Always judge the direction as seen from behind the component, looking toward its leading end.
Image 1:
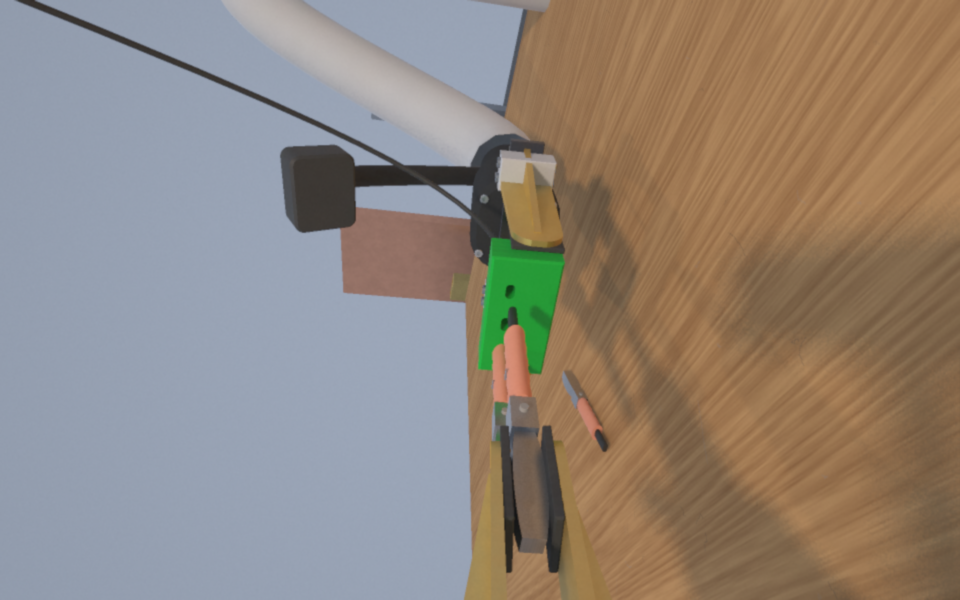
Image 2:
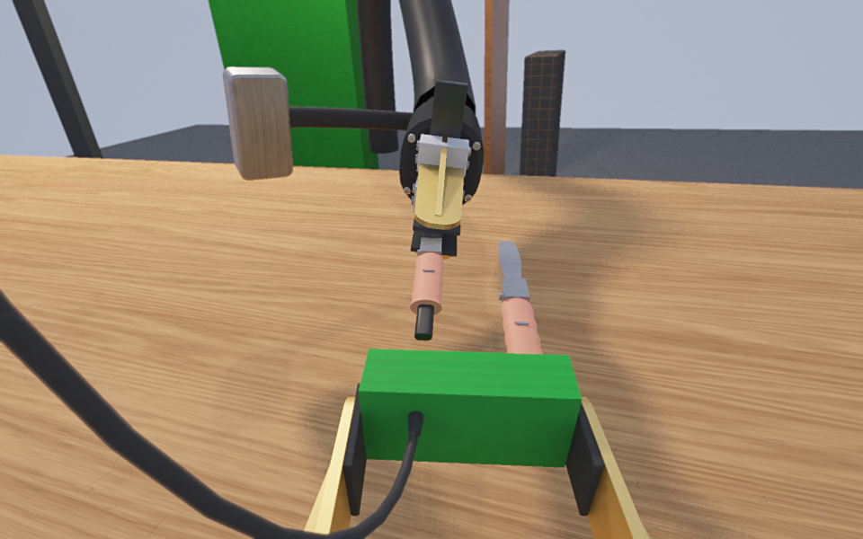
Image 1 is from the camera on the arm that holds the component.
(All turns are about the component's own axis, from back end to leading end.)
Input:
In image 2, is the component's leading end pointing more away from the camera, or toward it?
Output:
Toward

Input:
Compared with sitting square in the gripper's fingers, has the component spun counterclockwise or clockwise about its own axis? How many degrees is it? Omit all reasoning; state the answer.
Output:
6° clockwise

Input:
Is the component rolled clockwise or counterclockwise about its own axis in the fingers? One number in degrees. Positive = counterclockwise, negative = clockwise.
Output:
-6
